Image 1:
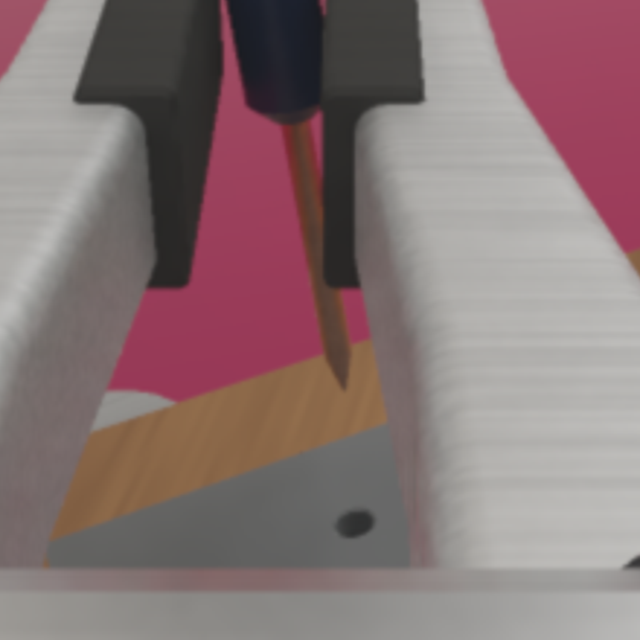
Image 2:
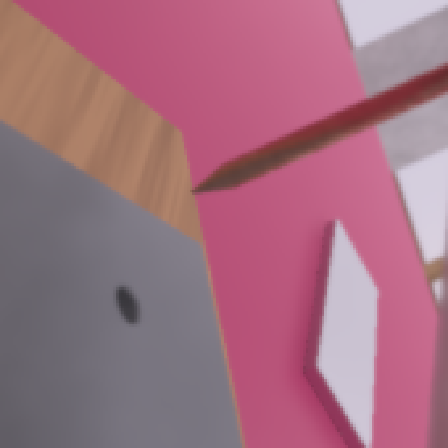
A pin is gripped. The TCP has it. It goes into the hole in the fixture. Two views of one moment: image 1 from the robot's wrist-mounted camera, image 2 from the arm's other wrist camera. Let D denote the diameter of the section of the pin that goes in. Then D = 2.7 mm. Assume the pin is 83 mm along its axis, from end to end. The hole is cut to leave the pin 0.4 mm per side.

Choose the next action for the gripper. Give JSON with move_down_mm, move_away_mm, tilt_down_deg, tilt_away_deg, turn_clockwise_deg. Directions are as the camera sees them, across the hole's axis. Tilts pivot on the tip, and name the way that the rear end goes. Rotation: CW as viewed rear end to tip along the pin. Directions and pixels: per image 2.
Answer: {"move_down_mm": 7.2, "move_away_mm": -8.3, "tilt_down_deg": 0, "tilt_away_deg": 0, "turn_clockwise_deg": 0}

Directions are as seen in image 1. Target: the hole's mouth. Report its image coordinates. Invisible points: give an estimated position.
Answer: (354, 522)

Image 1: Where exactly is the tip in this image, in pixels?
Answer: (344, 390)

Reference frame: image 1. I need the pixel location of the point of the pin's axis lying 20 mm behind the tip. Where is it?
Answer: (310, 204)

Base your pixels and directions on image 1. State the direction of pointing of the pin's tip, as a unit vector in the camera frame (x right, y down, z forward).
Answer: [0.15, 0.93, 0.34]

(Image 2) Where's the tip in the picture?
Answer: (192, 192)

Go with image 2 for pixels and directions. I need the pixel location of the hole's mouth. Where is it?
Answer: (128, 304)

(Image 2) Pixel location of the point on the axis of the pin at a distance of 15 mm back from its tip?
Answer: (329, 130)

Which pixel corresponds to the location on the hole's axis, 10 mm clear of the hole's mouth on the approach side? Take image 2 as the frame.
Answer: (225, 262)

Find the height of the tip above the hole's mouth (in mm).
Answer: 6.6 mm

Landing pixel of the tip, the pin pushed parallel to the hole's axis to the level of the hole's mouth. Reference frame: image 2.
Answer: (134, 218)

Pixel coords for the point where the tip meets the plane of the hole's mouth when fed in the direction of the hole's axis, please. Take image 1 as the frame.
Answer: (355, 446)

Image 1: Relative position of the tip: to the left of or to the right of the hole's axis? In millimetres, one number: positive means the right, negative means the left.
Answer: 1.5

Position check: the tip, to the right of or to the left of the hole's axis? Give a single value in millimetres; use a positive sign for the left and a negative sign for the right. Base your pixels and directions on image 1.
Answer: -1.5
